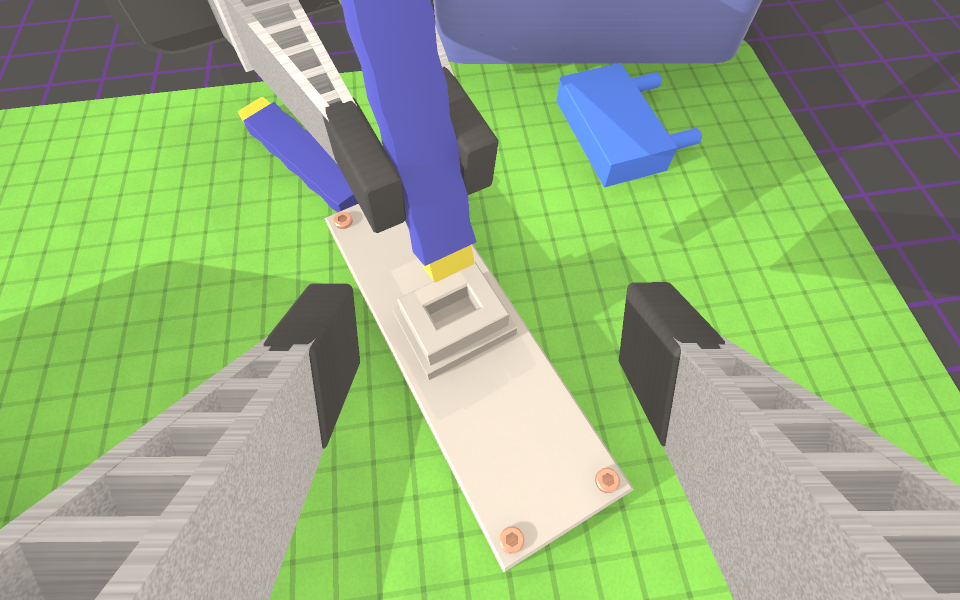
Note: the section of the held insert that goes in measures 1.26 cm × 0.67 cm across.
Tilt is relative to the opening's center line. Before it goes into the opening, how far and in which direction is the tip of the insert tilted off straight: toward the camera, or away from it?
20° toward the camera
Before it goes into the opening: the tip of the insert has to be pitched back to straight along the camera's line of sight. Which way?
Away from the lens
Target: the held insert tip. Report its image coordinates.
(449, 267)
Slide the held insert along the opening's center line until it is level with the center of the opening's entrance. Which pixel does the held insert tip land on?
(452, 292)
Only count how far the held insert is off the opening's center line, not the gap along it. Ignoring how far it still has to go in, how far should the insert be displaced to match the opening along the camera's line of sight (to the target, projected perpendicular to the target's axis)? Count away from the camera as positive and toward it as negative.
-4 mm
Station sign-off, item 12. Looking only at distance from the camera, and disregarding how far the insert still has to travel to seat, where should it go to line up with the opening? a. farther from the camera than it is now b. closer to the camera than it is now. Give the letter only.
b
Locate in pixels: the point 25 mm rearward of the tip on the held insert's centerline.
(430, 189)
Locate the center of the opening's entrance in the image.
(452, 305)
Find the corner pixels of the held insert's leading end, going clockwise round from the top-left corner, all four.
(425, 270), (462, 253), (473, 264), (435, 282)
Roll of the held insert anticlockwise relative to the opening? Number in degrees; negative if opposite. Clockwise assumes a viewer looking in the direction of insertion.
2
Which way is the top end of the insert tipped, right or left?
It's tipped left.
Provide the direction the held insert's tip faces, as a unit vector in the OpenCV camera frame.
[0.15, 0.73, 0.67]
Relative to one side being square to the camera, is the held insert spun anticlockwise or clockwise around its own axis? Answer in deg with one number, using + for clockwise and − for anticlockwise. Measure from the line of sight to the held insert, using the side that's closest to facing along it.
-19
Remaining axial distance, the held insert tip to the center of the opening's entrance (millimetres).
15 mm
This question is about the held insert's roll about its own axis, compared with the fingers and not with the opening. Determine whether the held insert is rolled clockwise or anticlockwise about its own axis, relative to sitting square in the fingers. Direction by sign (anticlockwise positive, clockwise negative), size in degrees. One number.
2
